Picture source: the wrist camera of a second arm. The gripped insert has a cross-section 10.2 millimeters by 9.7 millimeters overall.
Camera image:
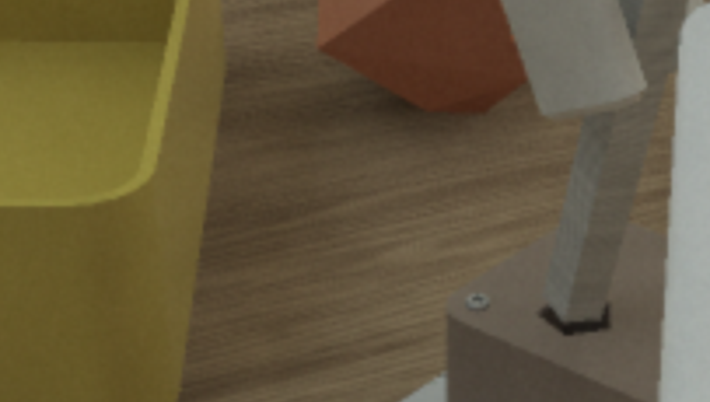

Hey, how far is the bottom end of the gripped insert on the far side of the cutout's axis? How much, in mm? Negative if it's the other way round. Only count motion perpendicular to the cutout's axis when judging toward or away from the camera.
0
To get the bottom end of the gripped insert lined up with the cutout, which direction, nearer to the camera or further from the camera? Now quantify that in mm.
0 mm
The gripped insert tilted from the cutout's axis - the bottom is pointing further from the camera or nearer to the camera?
Further
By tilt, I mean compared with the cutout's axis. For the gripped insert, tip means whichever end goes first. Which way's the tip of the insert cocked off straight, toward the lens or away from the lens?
Away
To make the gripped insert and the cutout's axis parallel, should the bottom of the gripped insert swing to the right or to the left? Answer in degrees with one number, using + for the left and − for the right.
-7
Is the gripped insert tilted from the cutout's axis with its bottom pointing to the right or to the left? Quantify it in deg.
Left, 7°
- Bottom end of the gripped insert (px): (575, 300)
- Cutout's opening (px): (578, 314)
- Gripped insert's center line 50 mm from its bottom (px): (633, 71)
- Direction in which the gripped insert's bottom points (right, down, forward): [-0.23, 0.63, 0.74]
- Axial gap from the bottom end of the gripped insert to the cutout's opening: 2 mm
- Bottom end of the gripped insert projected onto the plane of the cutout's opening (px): (574, 313)
